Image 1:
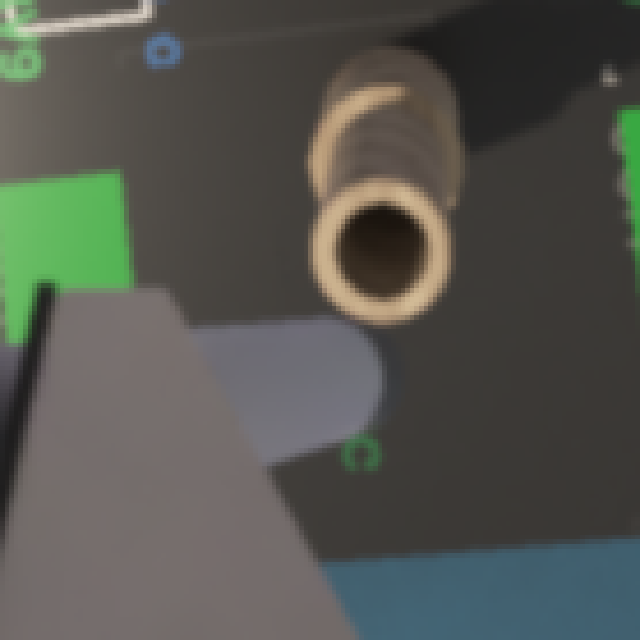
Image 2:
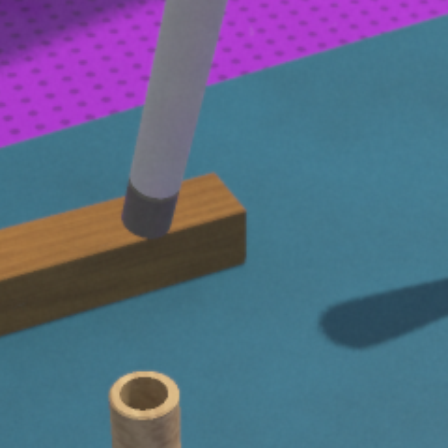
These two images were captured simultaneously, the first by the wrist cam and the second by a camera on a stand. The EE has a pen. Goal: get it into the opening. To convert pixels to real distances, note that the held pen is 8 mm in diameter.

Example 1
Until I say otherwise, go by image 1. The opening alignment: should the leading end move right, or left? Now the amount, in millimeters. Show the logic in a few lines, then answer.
Leading end at (353, 374), opening at (382, 251)
Gap along the axis ≈ 36.2 mm
Pushed straight in, it lands at (363, 265)
Its miss has a component of 18.7 px left
Scale that way ≈ 11.32 px/mm
Offset = 18.7 / 11.32 = 1.7 mm
Final answer: Right, 1.7 mm

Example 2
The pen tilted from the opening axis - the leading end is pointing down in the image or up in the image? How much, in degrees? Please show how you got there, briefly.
Leading end at (353, 374)
30 mm back along its center line: (260, 393)
If it were straight, that would be at (340, 508)
The difference has a component of 109.2 px up in the image
At about 17.36 px/mm, that's 109.2 / 17.36 = 6.3 mm
Its back end leans asin(6.3 / 30) = 12° that way, so its leading end points down in the image
Final answer: Down, 12°

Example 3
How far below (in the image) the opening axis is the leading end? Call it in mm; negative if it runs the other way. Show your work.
Leading end at (353, 374), opening at (382, 251)
Gap along the axis ≈ 36.2 mm
Pushed straight in, it lands at (363, 265)
Its miss has a component of 13.9 px down in the image
Scale that way ≈ 11.66 px/mm
Offset = 13.9 / 11.66 = 1.2 mm
Final answer: 1.2

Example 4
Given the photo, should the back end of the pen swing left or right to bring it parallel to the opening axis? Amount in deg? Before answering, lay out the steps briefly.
Leading end at (353, 374)
30 mm back along its center line: (260, 393)
If it were straight, that would be at (340, 508)
The difference has a component of 81.0 px left
At about 16.66 px/mm, that's 81.0 / 16.66 = 4.9 mm
Its back end leans asin(4.9 / 30) = 9° that way, so its leading end points right
Final answer: Right, 9°
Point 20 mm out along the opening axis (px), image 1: (379, 304)
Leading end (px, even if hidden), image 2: (145, 223)
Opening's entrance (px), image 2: (144, 393)
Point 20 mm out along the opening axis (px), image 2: (139, 306)
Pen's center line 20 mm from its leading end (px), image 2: (165, 134)
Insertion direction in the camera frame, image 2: [-0.06, 0.72, 0.69]
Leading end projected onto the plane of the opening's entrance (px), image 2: (152, 387)

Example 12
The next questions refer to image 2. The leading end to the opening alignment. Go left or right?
Left
